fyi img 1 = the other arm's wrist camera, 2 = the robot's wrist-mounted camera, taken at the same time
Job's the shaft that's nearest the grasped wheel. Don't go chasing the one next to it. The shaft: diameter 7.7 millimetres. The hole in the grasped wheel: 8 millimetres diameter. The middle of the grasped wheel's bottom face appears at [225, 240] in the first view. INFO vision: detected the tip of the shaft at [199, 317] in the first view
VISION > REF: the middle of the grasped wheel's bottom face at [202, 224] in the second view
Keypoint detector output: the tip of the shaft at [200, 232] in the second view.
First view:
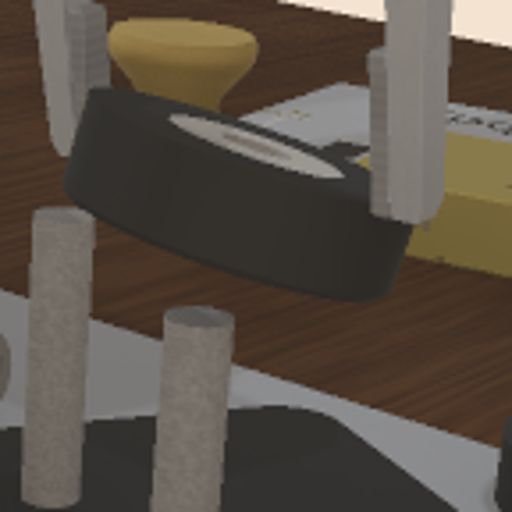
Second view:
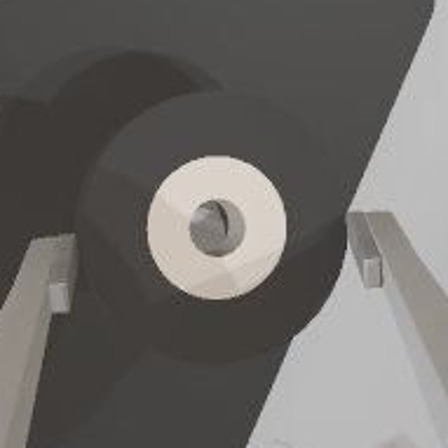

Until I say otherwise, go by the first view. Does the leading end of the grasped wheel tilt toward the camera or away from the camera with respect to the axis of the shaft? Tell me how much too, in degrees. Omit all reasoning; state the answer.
Toward, 5°
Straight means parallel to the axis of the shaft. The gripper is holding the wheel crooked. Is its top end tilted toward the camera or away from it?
away
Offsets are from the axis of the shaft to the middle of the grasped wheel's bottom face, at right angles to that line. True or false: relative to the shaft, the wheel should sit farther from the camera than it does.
False
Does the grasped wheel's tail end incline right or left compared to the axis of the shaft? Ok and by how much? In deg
Right, 14°
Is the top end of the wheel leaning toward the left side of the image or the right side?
Right side
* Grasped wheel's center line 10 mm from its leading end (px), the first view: [254, 153]
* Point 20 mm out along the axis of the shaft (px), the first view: [213, 136]
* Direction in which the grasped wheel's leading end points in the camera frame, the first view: [-0.32, 0.91, 0.27]
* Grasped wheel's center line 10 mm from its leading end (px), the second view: [216, 227]
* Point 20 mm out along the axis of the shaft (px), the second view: [212, 273]
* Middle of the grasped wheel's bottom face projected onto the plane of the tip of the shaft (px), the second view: [198, 210]
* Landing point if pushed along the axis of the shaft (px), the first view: [219, 310]
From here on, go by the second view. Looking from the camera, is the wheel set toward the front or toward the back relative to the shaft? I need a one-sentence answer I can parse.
It is set toward the front.
